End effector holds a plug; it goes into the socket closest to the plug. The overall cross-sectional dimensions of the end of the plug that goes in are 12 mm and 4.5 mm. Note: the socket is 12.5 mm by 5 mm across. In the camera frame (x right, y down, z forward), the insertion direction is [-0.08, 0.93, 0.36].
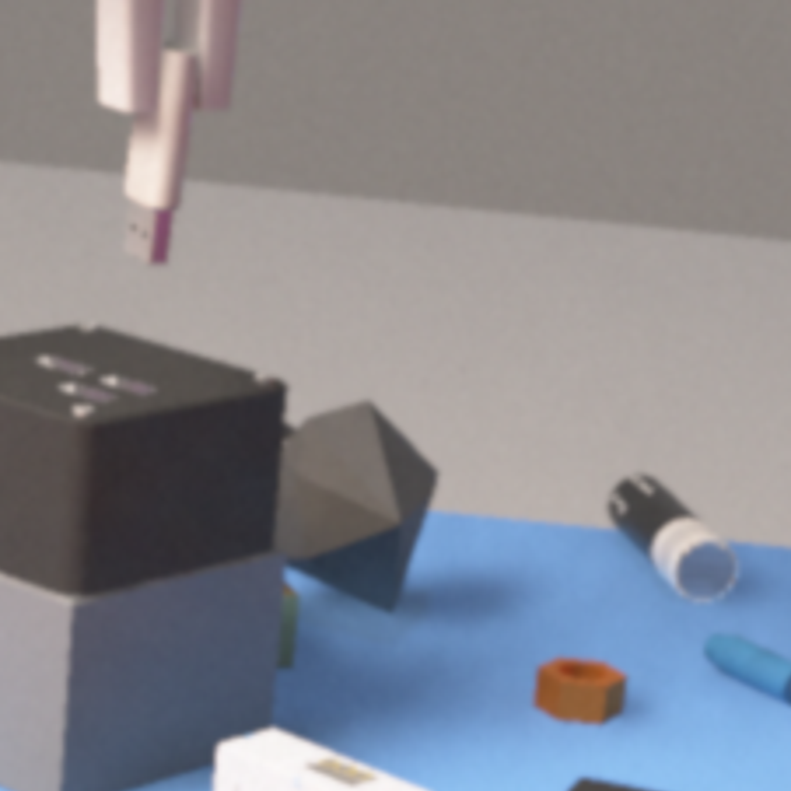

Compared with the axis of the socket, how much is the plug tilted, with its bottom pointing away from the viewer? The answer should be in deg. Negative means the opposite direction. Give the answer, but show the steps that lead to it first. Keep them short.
If it were straight, the plug would be seen about 78° from end-on
It's seen about 77° from end-on
Its top leans 78 - 77 = 1° toward the viewer, so its bottom points away from the viewer
Answer: +1
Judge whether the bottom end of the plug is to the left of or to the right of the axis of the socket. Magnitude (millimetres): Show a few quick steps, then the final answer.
Bottom at [145, 257], socket at [128, 385]
Gap along the axis ≈ 28.2 mm
Pushed straight in, it lands at [136, 387]
Its miss has a component of 7.9 px to the right
Scale that way ≈ 4.64 px/mm
Offset = 7.9 / 4.64 = 1.7 mm
Answer: 1.7 mm right
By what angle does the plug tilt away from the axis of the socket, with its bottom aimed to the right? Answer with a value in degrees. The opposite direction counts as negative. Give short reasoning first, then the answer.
Bottom at [145, 257]
30 mm back along its center line: [163, 116]
If it were straight, that would be at [155, 115]
The difference has a component of 7.8 px to the right
At about 4.79 px/mm, that's 7.8 / 4.79 = 1.6 mm
Its top leans asin(1.6 / 30) = 3° that way, so its bottom points to the left
Answer: -3
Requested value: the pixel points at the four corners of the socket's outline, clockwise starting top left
[99, 380], [115, 377], [157, 390], [141, 393]
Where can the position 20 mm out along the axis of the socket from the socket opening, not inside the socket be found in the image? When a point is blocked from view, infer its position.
[134, 293]
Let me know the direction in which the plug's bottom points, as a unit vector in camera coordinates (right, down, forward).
[-0.14, 0.91, 0.38]
